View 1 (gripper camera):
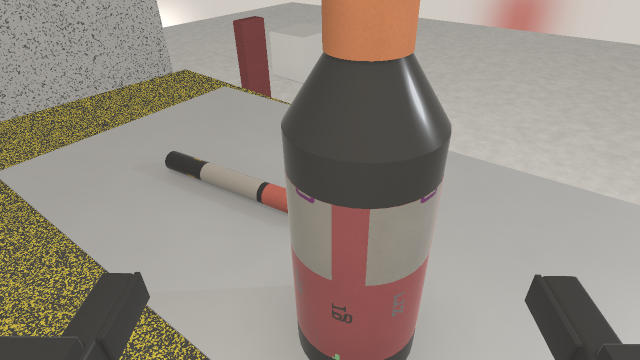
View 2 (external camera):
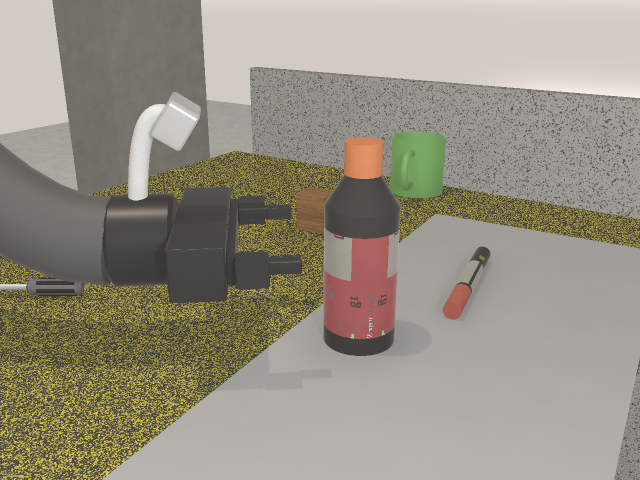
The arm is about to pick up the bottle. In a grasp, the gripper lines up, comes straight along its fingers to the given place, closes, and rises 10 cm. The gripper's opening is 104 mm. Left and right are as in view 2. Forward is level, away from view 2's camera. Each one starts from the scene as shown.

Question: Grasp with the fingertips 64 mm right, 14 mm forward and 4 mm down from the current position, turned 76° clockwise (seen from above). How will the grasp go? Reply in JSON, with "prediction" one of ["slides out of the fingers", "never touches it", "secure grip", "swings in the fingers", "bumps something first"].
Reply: {"prediction": "slides out of the fingers"}

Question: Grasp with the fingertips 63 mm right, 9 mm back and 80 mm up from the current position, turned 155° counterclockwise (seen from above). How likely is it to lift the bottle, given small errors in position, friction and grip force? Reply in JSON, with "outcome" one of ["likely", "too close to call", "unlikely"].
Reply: {"outcome": "unlikely"}

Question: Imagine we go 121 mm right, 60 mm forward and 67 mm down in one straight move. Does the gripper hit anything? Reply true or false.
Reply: true
